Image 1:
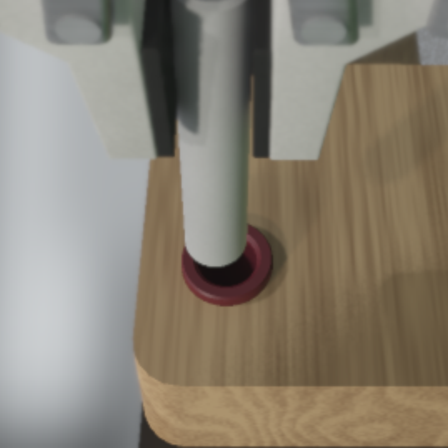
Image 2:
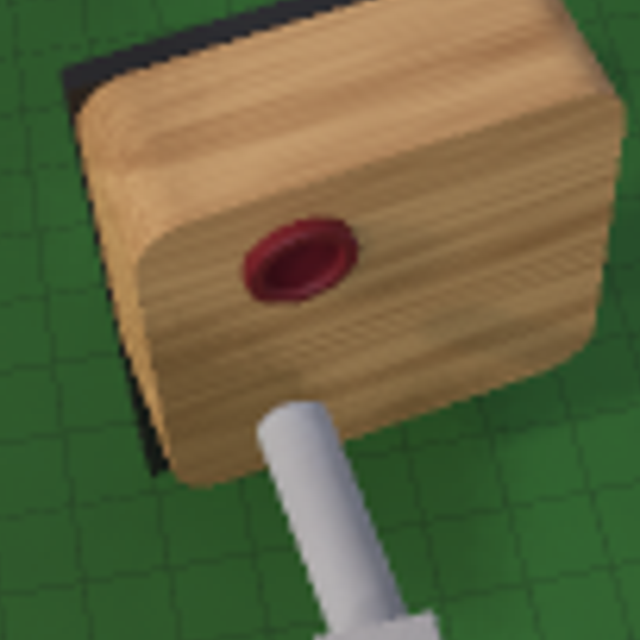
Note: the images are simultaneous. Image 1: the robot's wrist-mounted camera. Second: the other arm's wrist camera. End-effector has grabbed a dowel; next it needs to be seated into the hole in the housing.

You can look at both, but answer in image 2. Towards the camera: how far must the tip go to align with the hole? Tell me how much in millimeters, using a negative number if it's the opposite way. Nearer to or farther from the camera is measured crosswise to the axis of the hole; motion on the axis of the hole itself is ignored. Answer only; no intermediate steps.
-2.9
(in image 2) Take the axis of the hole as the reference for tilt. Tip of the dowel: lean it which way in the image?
Left
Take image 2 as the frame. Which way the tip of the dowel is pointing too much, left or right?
It points too much to the right.
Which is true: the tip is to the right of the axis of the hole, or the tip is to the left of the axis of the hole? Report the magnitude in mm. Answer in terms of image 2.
left, 9.8 mm
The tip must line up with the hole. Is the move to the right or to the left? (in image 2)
right
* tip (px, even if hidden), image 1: [215, 241]
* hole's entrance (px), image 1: [227, 257]
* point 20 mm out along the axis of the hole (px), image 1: [225, 196]
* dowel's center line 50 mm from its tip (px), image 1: [213, 39]
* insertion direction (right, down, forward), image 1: [-0.02, 0.67, 0.74]
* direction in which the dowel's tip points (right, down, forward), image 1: [-0.04, 0.65, 0.76]
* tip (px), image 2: [290, 417]
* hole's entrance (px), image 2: [304, 269]
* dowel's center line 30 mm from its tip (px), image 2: [365, 613]
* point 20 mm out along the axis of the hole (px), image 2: [355, 384]
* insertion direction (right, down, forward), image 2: [-0.36, -0.76, 0.53]
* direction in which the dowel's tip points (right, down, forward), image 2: [-0.33, -0.78, 0.53]
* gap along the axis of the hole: 22.3 mm
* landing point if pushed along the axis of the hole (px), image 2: [235, 287]
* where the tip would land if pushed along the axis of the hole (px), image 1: [218, 307]
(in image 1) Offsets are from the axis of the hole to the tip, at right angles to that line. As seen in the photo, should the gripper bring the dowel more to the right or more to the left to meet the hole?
It should bring it more to the right.
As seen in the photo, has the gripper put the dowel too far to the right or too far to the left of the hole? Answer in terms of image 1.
It has put it too far to the left.
